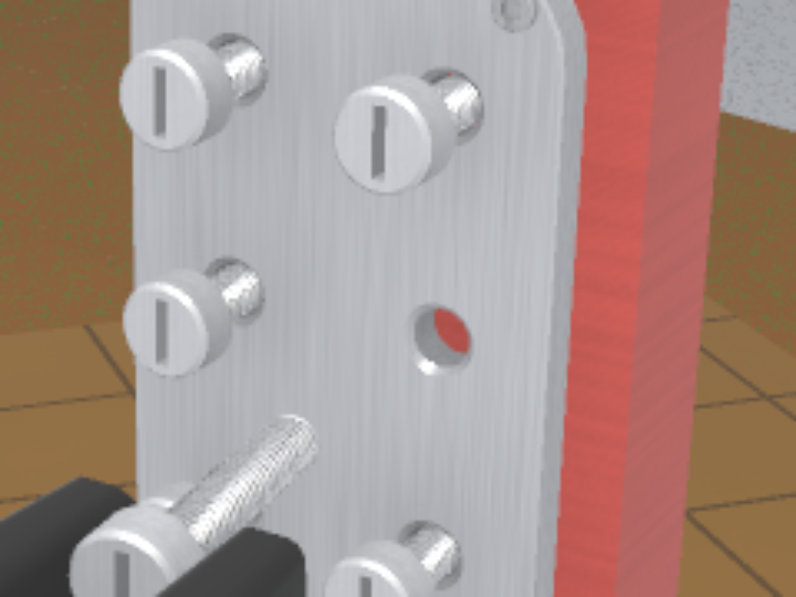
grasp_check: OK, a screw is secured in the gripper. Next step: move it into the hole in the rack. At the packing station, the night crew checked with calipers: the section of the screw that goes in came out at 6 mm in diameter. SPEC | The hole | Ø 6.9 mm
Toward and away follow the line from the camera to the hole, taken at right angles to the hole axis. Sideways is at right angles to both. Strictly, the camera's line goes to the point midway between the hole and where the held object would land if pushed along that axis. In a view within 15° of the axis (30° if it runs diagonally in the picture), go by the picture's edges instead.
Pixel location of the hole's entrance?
(437, 340)
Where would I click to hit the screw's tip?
(293, 440)
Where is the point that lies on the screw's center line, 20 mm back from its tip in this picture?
(202, 521)
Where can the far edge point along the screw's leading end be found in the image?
(274, 454)
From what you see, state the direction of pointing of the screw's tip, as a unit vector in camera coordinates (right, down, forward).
[0.49, -0.33, 0.81]
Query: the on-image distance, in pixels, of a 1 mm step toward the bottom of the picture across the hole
9.1
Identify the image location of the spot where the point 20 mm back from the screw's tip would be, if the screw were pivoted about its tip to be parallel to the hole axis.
(182, 517)
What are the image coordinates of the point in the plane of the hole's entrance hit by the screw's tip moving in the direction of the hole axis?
(439, 341)
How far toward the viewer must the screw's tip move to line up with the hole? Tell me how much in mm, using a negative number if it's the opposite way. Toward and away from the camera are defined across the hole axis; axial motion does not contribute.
0
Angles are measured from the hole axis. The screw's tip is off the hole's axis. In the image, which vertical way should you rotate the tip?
Down
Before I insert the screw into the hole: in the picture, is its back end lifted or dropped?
Dropped
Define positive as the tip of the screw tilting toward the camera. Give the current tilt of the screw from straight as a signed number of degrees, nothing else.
-5
